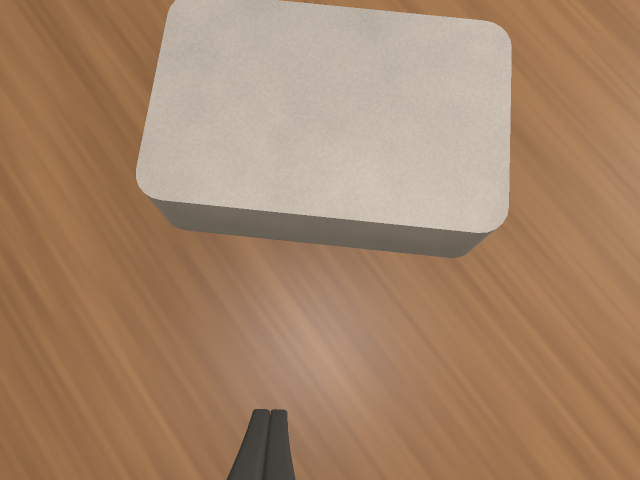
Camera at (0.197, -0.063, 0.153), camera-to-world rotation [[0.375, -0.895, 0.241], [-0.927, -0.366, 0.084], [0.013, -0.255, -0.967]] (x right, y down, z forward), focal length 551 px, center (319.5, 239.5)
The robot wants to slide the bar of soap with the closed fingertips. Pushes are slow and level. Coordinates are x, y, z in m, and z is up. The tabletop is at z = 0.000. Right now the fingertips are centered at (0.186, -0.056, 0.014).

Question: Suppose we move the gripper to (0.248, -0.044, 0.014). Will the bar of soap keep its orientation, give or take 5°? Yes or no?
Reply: Yes

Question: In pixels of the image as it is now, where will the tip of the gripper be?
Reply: (319, 178)

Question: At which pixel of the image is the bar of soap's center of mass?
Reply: (329, 129)

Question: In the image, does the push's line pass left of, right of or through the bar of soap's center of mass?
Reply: Through it
